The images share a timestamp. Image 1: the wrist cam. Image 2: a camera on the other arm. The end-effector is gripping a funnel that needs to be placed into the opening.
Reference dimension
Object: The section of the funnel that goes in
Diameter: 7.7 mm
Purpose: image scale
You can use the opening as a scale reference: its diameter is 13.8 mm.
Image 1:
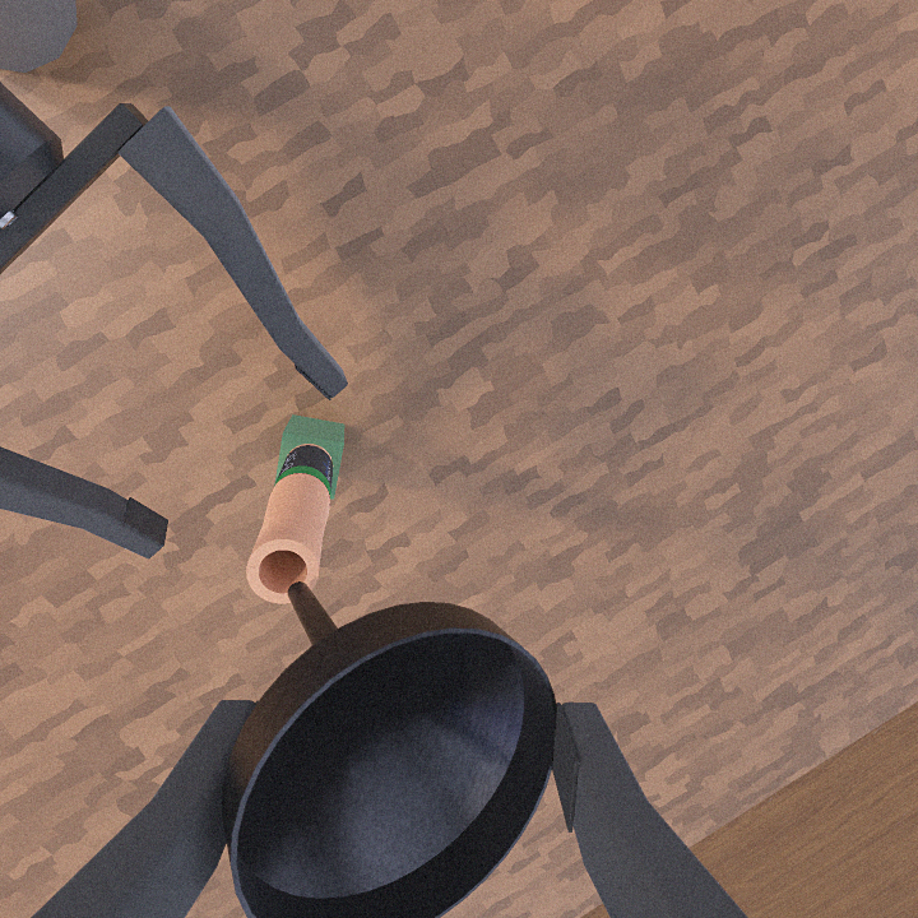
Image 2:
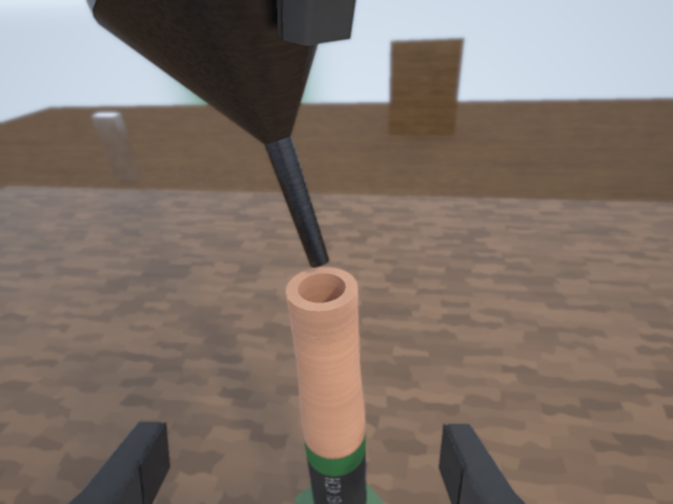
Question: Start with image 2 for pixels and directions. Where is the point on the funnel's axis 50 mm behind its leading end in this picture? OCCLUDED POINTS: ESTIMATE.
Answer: [259, 87]
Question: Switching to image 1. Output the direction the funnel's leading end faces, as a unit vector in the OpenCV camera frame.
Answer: [-0.48, -0.21, 0.85]
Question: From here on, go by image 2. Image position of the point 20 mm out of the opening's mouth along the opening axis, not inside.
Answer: [316, 226]
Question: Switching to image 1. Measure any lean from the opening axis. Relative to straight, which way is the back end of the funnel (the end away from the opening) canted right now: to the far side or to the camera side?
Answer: Camera side
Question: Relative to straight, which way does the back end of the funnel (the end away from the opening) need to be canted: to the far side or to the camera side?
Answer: Far side
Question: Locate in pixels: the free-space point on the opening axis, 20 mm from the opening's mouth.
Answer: [274, 604]
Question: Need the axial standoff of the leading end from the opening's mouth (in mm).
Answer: 4.3 mm
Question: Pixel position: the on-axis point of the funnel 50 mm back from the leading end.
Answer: [355, 687]
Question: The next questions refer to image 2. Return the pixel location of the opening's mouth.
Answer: [321, 287]
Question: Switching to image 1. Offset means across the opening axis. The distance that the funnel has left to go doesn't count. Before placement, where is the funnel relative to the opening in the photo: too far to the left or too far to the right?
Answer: It's too far to the right.
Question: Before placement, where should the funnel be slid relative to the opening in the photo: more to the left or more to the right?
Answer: It should be slid more to the left.
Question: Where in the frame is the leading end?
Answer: [298, 591]
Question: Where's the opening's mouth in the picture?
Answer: [283, 571]
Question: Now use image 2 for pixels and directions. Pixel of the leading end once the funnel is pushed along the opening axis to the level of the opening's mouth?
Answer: [320, 274]
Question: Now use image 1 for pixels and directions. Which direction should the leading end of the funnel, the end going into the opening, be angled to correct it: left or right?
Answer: right
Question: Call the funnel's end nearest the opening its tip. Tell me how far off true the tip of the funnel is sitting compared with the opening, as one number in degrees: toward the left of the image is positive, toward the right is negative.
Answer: 18°
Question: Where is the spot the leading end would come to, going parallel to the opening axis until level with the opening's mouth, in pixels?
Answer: [299, 584]
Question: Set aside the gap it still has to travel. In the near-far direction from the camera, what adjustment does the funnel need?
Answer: Move it nearer the camera.
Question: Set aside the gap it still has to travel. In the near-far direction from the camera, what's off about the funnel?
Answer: It's too far from the camera.
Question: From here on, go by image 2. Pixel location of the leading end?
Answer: [319, 262]
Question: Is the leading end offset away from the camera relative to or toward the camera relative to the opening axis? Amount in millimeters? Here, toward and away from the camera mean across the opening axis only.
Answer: away, 6.3 mm
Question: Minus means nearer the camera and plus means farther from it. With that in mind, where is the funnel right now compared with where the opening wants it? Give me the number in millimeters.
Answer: +6.3 mm
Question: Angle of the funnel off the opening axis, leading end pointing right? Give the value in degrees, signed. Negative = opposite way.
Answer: 13
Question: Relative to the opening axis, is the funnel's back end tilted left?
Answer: yes
